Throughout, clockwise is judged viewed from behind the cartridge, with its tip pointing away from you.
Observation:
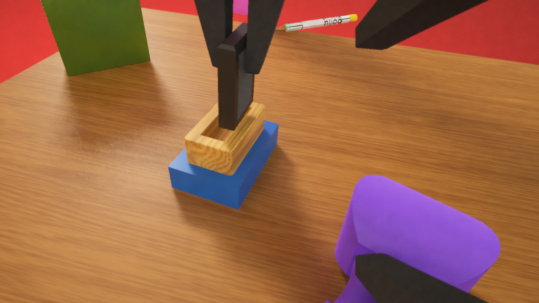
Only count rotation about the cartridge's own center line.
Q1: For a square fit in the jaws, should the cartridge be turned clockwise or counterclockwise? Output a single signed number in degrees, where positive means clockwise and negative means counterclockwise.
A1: -6

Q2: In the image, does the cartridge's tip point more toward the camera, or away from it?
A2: Away
